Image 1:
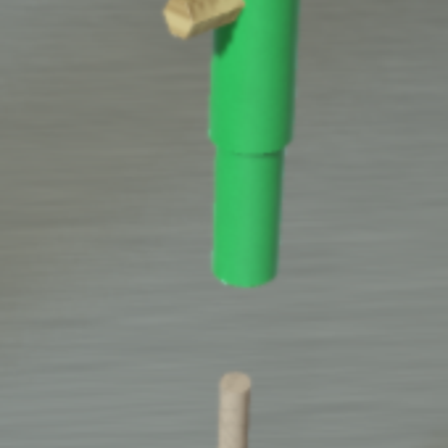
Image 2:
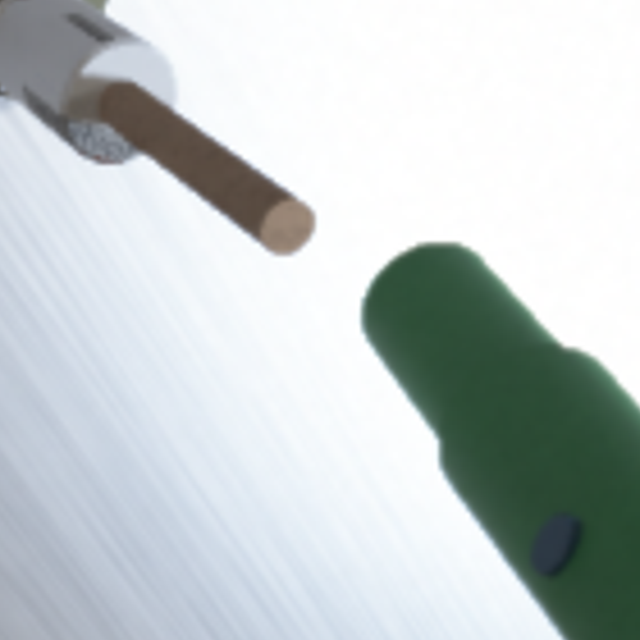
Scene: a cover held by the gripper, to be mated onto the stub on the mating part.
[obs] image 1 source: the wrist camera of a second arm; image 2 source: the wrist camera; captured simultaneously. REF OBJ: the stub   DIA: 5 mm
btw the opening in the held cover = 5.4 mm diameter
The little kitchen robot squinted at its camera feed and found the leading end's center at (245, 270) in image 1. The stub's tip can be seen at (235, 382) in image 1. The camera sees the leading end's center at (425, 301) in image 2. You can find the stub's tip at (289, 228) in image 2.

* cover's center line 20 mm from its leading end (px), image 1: (250, 150)
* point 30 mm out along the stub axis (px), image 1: (242, 236)
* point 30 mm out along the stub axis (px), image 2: (442, 341)
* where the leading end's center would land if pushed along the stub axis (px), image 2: (301, 213)
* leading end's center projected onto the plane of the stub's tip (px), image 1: (239, 388)

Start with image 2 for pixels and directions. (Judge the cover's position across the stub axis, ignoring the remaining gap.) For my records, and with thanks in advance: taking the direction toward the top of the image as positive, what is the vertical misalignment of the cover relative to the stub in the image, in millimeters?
+1.3 mm

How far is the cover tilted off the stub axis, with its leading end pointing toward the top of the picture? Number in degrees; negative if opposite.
4

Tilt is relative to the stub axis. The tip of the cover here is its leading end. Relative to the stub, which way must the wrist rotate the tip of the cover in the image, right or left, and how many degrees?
Left, 7 degrees
